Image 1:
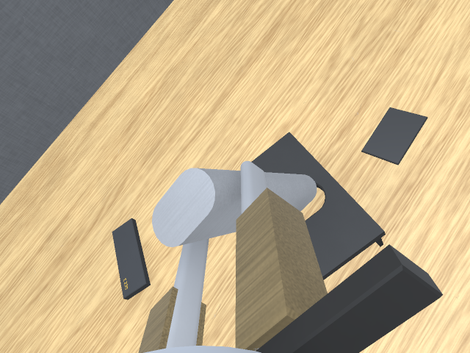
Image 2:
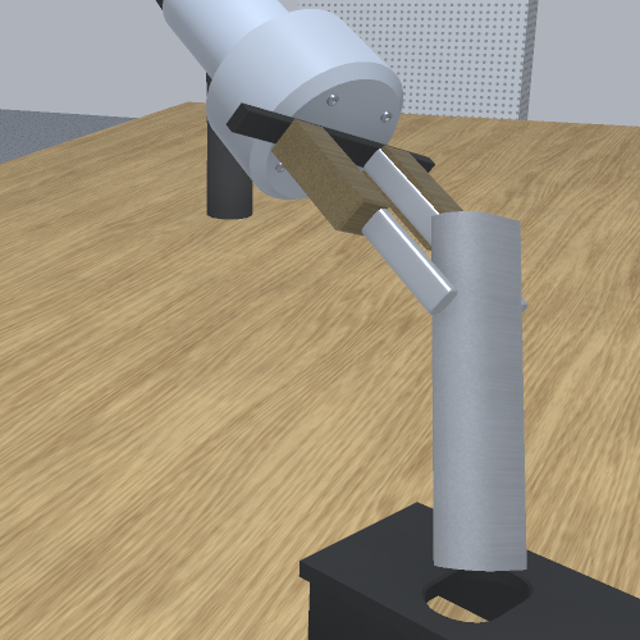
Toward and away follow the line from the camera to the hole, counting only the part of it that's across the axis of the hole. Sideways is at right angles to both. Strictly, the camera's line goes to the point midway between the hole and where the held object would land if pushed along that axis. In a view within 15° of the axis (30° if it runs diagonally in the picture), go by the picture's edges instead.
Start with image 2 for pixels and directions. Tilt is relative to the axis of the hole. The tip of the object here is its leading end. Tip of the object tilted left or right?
Right
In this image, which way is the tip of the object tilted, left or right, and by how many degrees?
Right, 5.4 degrees
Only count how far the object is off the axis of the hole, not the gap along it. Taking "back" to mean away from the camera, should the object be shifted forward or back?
back
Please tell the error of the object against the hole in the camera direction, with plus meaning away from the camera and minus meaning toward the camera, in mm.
-1.7 mm
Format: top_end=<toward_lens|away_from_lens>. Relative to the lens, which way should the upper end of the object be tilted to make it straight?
top_end=toward_lens
